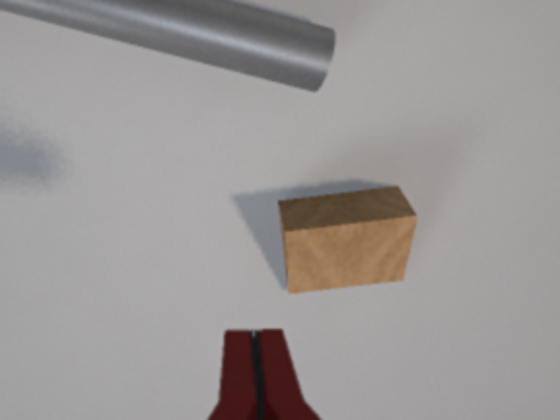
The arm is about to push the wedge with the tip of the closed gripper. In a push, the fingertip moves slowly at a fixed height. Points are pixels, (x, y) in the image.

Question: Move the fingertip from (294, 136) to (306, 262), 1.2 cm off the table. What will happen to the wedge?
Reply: It slides, and turns counterclockwise by about 50° (seen from above).
